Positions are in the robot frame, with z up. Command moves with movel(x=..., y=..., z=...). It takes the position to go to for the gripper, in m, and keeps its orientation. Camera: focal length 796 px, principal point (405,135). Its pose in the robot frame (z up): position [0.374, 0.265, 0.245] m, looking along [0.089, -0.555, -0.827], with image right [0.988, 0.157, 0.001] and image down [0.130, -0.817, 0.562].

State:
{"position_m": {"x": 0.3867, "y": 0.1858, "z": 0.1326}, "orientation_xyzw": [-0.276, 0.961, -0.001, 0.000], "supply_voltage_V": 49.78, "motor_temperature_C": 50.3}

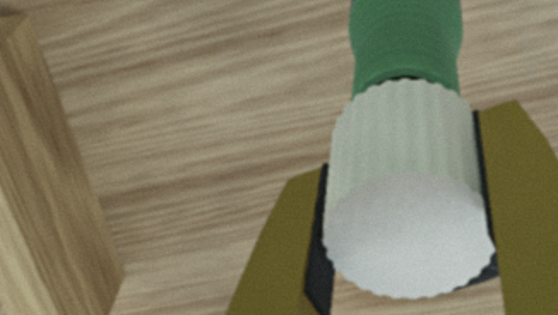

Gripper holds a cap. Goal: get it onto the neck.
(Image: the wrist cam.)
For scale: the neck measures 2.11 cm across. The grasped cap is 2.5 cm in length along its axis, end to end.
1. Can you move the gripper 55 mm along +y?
movel(x=0.3867, y=0.2408, z=0.1326)
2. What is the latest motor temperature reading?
50.3 C
